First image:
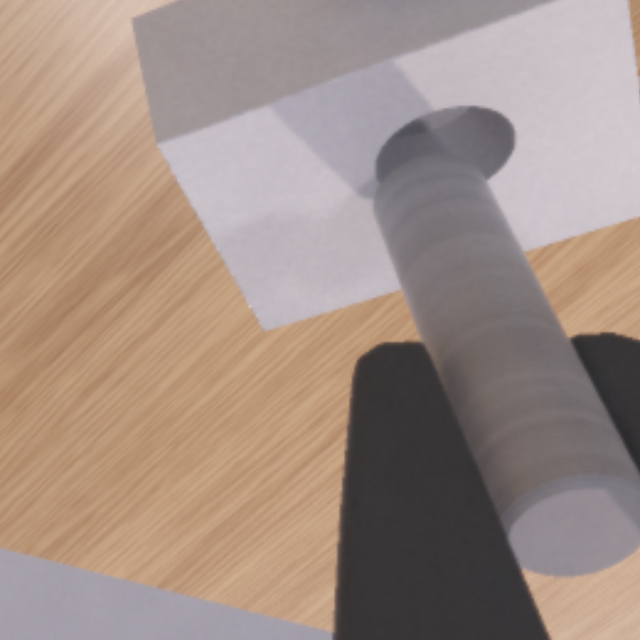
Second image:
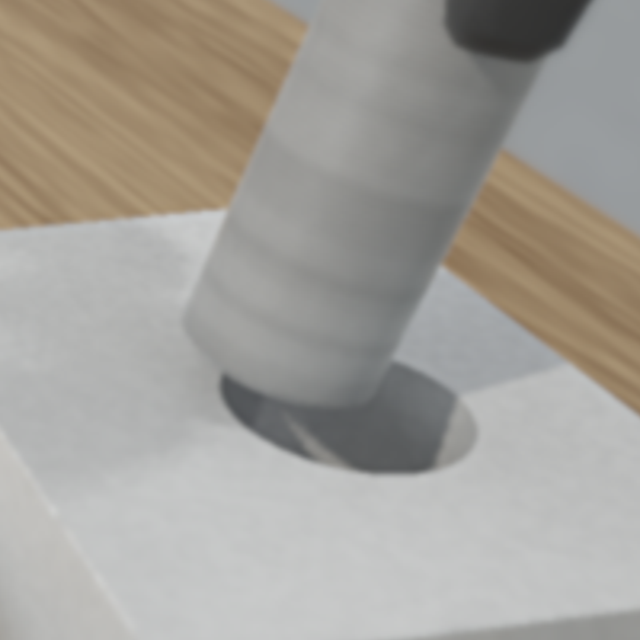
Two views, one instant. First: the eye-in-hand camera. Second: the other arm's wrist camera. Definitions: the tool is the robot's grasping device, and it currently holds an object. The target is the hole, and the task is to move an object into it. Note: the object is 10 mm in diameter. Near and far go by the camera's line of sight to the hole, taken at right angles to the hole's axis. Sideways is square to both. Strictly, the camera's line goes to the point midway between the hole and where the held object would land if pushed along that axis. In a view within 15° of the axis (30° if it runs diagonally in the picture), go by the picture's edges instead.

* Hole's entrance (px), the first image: [444, 155]
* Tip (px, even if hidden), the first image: [428, 196]
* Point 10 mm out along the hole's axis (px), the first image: [481, 243]
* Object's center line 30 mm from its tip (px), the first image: [540, 447]
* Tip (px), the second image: [271, 360]
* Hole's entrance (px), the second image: [345, 405]
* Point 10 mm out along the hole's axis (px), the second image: [384, 234]
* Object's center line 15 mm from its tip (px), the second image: [396, 101]
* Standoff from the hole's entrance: 1.5 mm
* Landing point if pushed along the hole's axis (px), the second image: [266, 385]
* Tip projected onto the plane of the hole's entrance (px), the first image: [423, 183]
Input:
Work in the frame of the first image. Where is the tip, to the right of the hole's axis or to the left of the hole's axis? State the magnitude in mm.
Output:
Left, 2.6 mm
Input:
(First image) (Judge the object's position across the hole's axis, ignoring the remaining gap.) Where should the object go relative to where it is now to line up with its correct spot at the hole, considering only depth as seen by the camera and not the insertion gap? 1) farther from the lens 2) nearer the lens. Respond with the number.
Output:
2
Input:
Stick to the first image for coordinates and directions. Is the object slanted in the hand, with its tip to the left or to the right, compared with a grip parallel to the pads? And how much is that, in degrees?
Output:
Right, 4°
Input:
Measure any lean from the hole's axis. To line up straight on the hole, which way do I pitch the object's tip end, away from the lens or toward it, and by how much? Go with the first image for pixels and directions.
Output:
Toward the lens, 14°
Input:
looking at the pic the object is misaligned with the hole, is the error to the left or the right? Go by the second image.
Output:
to the left
